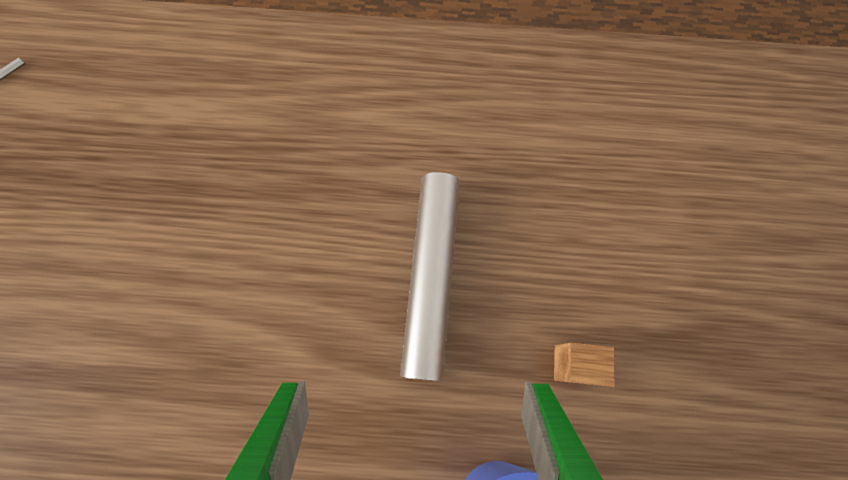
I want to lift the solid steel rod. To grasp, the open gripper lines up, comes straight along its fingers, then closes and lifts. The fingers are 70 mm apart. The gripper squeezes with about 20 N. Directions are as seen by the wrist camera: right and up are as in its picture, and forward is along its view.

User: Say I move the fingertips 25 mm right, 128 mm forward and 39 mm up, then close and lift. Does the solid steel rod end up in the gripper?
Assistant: Yes.
